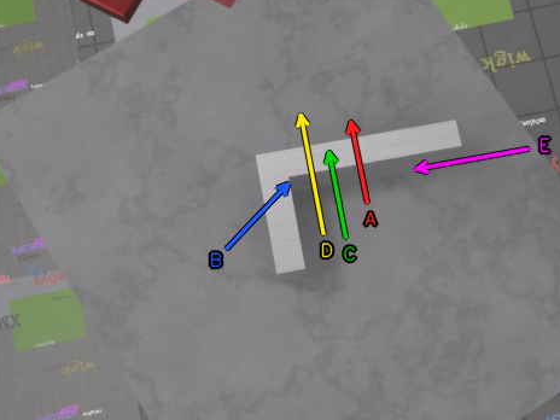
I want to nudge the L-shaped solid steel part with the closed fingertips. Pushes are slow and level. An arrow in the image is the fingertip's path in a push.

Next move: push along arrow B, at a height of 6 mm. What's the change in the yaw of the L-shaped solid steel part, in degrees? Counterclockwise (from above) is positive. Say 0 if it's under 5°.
-10
